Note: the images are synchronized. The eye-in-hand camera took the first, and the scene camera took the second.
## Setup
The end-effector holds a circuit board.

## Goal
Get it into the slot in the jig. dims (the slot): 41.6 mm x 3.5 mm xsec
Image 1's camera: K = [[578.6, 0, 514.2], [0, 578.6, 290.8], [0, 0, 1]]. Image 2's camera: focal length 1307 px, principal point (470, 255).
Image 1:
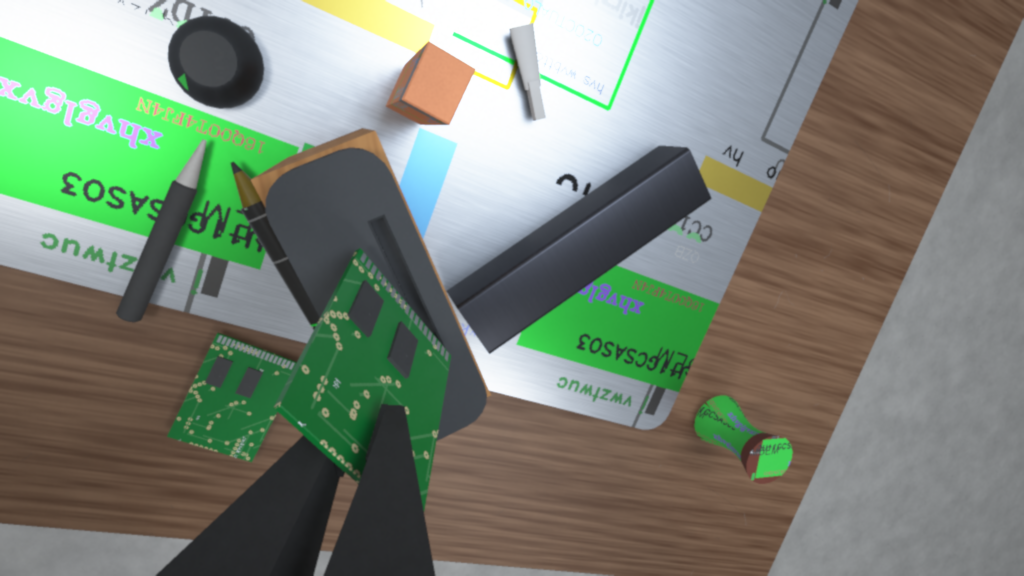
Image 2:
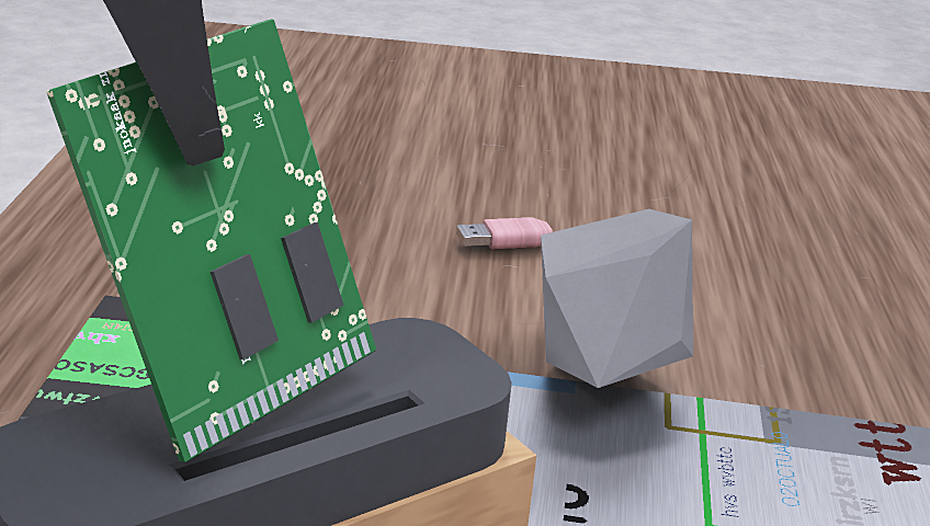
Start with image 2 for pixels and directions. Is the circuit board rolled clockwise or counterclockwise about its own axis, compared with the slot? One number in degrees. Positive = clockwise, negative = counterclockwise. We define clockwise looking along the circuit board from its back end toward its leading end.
-13
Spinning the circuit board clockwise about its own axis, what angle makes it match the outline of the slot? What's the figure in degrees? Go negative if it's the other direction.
13
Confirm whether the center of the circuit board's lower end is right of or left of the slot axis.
Left
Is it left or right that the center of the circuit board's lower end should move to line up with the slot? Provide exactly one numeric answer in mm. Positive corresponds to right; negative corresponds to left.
3.1
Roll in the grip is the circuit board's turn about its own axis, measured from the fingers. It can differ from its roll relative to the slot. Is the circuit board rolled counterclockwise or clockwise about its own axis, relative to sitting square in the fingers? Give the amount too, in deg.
Counterclockwise, 32 deg
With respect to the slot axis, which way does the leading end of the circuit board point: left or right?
Right
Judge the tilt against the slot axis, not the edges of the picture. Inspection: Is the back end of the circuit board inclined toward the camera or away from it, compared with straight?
The back end is inclined 14° away from the camera.
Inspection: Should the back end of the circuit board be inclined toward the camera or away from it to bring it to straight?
The back end should be inclined 14° toward the camera.
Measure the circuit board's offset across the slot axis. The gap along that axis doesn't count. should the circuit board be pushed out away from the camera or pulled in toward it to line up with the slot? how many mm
pulled in toward the camera, 1.0 mm
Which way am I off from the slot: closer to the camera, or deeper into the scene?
Deeper into the scene.
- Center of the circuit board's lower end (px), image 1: (406, 305)
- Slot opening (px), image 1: (409, 290)
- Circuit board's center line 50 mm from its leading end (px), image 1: (360, 449)
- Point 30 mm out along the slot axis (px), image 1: (423, 325)
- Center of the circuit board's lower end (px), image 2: (284, 402)
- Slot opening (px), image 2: (303, 432)
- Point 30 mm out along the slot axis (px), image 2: (308, 262)
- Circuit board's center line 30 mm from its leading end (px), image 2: (224, 221)
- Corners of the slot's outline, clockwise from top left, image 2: (174, 465), (408, 392), (419, 402), (184, 477)
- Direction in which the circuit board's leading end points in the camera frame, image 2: [0.27, 0.93, 0.25]
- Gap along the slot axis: 4.9 mm
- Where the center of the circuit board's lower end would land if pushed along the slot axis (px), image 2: (283, 428)
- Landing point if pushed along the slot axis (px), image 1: (404, 300)
